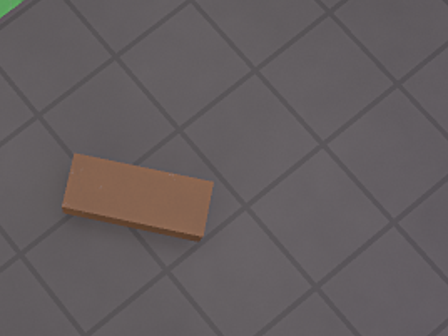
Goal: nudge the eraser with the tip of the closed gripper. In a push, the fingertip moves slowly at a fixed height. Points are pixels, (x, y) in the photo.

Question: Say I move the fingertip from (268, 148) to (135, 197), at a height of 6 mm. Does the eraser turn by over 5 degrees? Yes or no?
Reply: Yes
